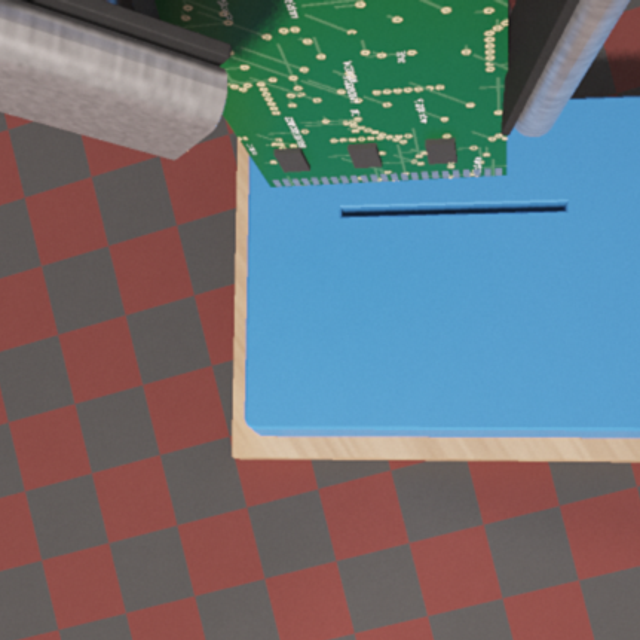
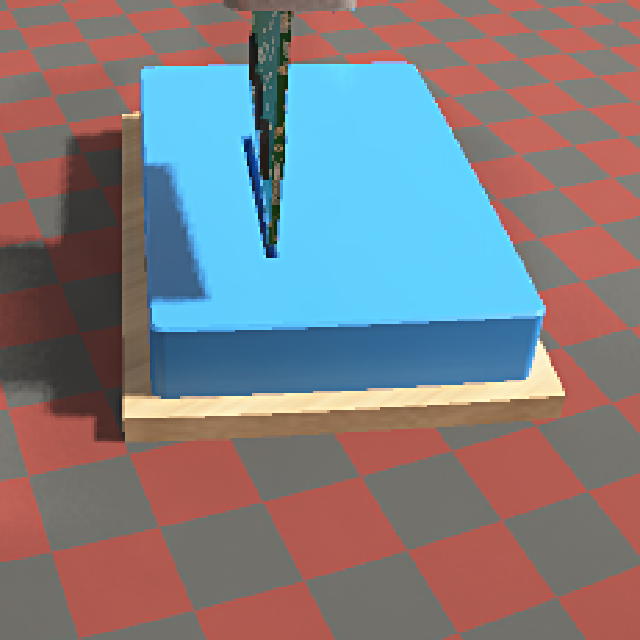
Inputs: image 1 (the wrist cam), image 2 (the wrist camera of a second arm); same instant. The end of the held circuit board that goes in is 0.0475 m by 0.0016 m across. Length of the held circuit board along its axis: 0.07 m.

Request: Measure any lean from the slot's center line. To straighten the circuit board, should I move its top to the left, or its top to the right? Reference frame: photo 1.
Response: Top to the right
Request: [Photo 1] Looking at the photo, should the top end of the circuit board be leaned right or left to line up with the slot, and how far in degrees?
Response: Right, 8°
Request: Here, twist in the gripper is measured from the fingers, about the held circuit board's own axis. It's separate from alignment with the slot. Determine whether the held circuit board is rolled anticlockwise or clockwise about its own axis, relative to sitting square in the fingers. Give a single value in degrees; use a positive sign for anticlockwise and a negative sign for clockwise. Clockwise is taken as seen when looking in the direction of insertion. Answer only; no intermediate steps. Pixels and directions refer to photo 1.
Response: 1
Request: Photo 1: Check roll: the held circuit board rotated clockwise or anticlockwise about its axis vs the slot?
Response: clockwise
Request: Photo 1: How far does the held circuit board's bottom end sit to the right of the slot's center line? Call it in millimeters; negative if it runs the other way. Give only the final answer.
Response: -14.7
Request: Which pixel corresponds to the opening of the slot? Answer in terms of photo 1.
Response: (452, 208)
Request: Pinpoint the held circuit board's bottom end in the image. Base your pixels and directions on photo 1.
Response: (384, 178)
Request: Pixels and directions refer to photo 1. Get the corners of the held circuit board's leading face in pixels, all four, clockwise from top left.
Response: (273, 180), (504, 167), (504, 175), (272, 187)
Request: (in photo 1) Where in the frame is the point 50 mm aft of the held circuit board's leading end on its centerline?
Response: (342, 47)
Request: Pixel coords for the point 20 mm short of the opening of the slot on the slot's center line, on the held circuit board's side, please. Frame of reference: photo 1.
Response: (461, 172)
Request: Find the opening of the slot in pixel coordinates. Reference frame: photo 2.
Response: (257, 190)
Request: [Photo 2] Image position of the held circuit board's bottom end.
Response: (262, 160)
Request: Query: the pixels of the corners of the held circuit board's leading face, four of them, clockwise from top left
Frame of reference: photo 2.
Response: (249, 90), (257, 90), (277, 244), (267, 244)
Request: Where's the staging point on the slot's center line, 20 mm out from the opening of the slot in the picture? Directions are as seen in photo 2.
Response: (260, 102)
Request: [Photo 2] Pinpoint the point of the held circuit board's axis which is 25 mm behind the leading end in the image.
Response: (267, 44)
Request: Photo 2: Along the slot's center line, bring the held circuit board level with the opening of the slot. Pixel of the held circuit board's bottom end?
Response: (259, 229)
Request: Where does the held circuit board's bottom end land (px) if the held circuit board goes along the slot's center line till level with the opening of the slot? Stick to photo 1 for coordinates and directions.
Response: (383, 205)
